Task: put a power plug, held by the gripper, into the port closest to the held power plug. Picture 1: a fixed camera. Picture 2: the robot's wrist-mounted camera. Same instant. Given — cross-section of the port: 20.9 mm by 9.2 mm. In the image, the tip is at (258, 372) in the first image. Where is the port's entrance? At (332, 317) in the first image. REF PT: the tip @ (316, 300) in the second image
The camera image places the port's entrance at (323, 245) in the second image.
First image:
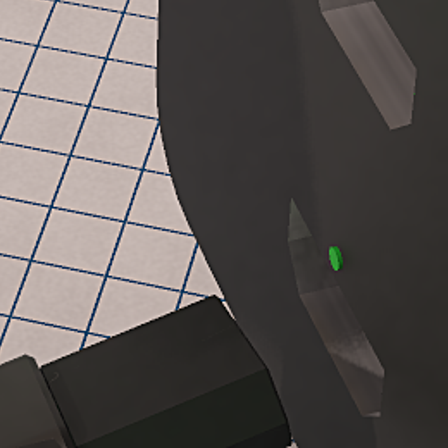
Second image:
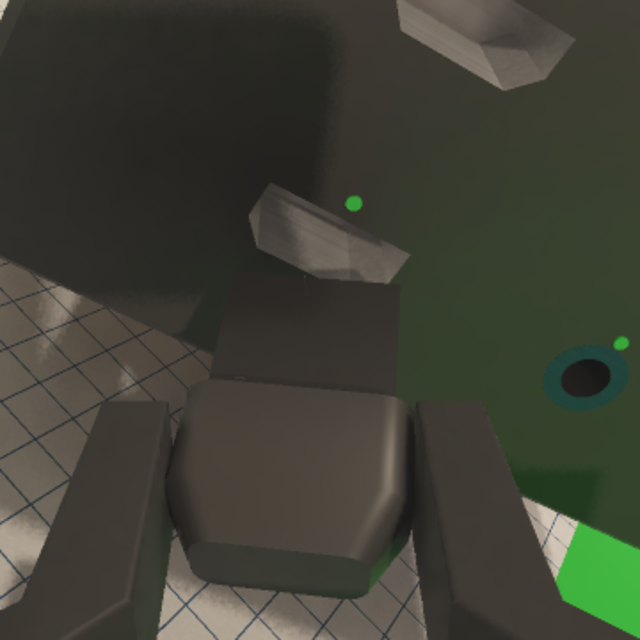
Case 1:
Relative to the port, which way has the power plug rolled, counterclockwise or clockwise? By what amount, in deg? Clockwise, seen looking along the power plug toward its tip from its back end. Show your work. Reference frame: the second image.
Across its tip, its midline runs from (236, 293) to (398, 306)
Matched to the port, that would run from (245, 265) to (385, 332)
So it's rolled about 30° counterclockwise
So: Counterclockwise, 30°

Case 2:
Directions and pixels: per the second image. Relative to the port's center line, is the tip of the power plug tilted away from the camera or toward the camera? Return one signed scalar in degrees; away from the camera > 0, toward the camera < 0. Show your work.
If it were straight, the power plug would be seen about 35° from end-on
It's seen about 48° from end-on
Its back end leans 48 - 35 = 13° away from the camera, so its tip points toward the camera
So: -13

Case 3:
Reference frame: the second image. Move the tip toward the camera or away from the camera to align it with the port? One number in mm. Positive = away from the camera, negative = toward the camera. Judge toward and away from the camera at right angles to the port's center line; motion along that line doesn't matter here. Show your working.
The second image: tip at (316, 300), port at (323, 245)
The first image: tip at (258, 372), port at (332, 317)
Let g be the gap along the axis, d the offset away from the second image's camera, and s the offset to the right in the second image
s ≈ -1.0 mm
In the second image it looks 6.7 mm out along the axis: 0.53 g + 0.85 d + 0.01 s = 6.7
In the first image it looks 7.4 mm out along the axis: 0.96 g + 0.09 d - 0.28 s = 7.4
Solving: g = 7.1 mm, d = 3.5 mm
So: -3.5

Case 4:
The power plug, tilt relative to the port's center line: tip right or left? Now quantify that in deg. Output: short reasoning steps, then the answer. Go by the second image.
Tip at (316, 300)
30 mm back along its center line: (285, 524)
If it were straight, that would be at (321, 485)
The difference has a component of 38.2 px left
At about 10.41 px/mm, that's 38.2 / 10.41 = 3.7 mm
Its back end leans asin(3.7 / 30) = 7° that way, so its tip points right
So: Right, 7°
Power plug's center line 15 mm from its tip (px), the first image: (96, 439)
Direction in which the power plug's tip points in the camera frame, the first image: [0.93, -0.37, 0.05]
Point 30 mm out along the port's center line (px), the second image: (329, 405)
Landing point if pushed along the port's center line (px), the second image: (316, 268)
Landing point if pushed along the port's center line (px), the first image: (334, 354)
